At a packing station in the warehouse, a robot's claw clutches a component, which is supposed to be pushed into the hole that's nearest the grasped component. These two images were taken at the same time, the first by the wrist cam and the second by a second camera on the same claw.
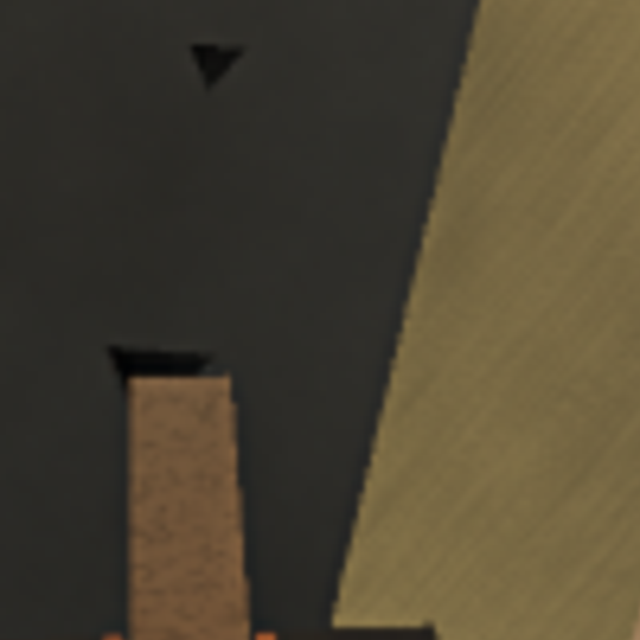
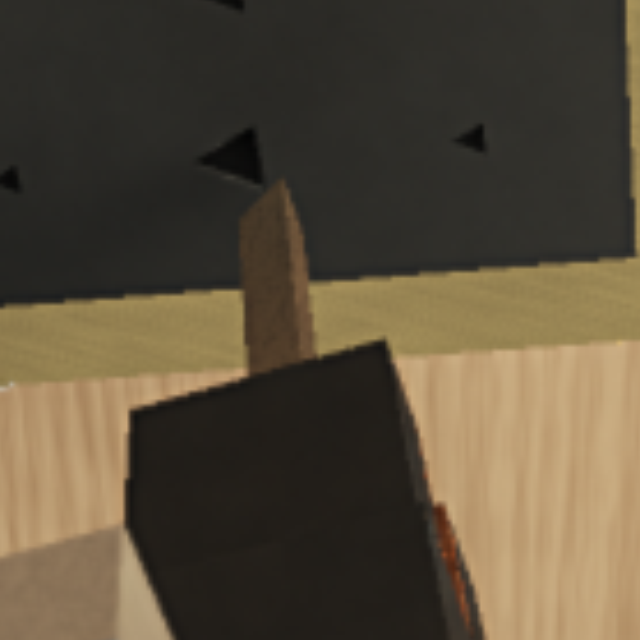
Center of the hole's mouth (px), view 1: (155, 381)
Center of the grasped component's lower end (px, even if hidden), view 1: (181, 399)
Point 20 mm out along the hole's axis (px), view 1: (184, 519)
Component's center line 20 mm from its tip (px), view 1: (185, 529)
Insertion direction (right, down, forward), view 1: [-0.12, -0.53, 0.84]
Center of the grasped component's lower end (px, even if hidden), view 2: (274, 208)
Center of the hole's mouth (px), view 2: (237, 160)
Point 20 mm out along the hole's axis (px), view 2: (233, 263)
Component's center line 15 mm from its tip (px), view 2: (280, 277)
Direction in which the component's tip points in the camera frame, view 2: [0.03, -0.33, 0.94]
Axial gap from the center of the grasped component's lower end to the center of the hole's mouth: 10 mm
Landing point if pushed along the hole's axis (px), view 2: (274, 158)
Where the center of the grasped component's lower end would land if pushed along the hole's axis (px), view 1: (166, 333)
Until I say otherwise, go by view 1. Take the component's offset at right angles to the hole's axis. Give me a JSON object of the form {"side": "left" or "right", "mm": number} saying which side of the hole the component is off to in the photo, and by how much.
{"side": "right", "mm": 2}
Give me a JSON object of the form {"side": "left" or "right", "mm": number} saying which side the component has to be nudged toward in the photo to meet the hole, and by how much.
{"side": "left", "mm": 2}
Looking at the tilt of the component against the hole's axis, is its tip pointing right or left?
Right
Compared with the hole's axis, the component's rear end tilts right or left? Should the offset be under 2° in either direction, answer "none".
Left
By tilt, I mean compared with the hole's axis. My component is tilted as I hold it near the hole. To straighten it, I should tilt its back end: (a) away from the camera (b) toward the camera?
a
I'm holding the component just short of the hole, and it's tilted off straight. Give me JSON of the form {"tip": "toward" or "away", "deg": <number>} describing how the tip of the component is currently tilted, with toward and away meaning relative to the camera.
{"tip": "away", "deg": 6}
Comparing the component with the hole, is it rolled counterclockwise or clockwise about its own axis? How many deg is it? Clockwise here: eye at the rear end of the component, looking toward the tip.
Counterclockwise, 11°
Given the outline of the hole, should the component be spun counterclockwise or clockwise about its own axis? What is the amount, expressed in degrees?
Clockwise, 11°
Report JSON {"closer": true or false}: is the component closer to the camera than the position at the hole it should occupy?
{"closer": true}
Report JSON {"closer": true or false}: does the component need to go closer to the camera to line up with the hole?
{"closer": false}
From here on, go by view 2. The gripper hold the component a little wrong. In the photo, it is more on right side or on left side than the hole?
Right side
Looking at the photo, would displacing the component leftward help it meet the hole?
Yes
